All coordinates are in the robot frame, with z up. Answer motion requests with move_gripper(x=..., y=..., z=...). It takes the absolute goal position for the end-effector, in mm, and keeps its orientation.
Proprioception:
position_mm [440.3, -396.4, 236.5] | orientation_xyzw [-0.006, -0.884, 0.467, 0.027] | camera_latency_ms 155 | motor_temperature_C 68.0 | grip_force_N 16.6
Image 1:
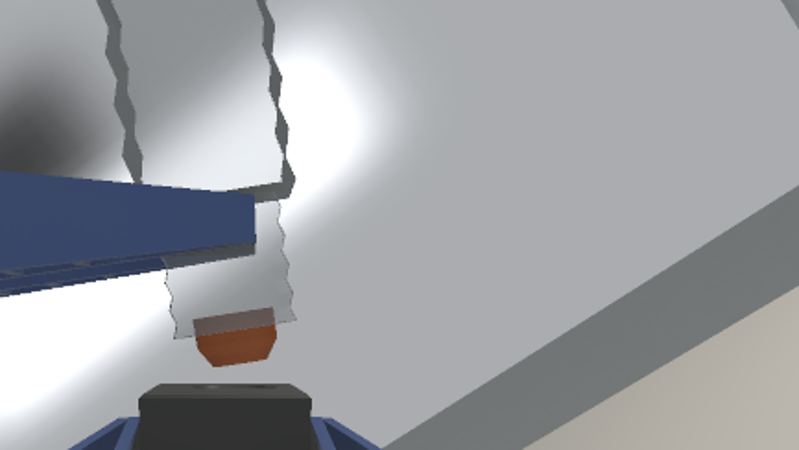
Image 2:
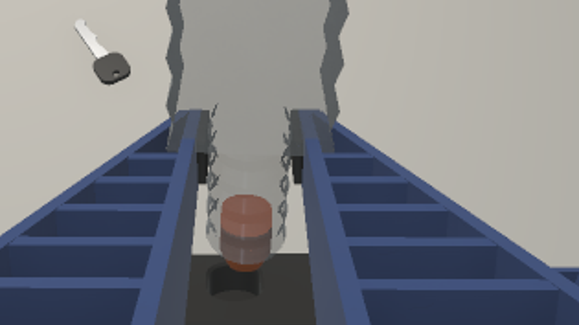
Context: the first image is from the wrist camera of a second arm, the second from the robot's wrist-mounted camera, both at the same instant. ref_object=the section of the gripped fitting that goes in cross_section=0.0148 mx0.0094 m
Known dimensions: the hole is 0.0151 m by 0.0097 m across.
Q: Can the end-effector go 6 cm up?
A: move_gripper(x=440.3, y=-396.4, z=296.5)
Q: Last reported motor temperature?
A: 68.0 C
